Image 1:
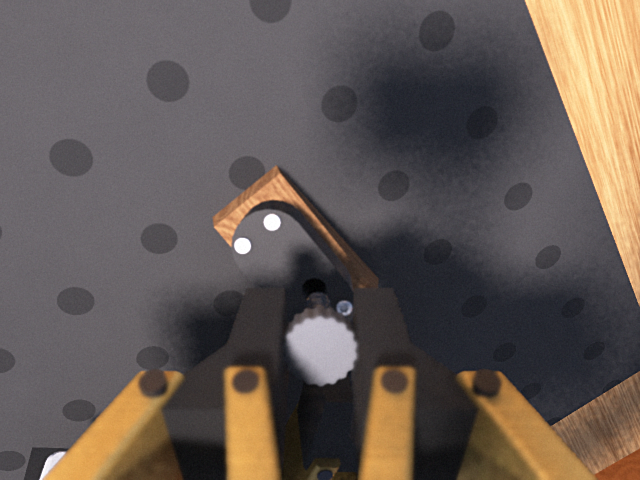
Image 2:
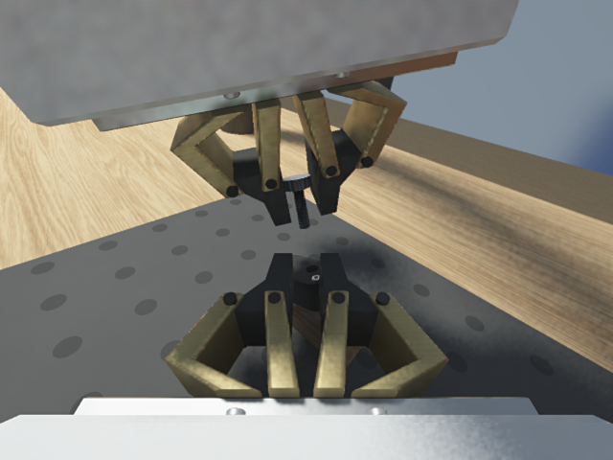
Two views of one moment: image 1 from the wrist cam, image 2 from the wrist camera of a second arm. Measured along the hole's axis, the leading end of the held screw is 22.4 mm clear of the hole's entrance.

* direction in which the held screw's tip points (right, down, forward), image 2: [0.17, 0.92, 0.36]

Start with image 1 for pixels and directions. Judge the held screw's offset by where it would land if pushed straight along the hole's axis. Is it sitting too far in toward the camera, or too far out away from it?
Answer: Too far in toward the camera

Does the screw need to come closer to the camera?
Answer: No.
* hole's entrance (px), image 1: [314, 290]
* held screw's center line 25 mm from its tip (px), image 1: [320, 348]

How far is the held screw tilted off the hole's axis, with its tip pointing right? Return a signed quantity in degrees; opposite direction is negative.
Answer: -1
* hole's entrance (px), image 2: [311, 268]
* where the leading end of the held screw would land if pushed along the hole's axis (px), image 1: [318, 275]
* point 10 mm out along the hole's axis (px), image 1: [313, 302]
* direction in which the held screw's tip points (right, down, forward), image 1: [-0.02, -0.23, 0.97]
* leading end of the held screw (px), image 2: [304, 227]
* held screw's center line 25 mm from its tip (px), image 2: [296, 179]
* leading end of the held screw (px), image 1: [318, 303]
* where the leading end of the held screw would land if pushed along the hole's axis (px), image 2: [312, 264]
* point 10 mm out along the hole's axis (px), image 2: [308, 252]

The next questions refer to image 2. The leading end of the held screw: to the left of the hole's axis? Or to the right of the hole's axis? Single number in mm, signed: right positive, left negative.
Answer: 0.8

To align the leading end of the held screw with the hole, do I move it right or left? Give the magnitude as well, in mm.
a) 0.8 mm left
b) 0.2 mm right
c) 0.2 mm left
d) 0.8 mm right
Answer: a
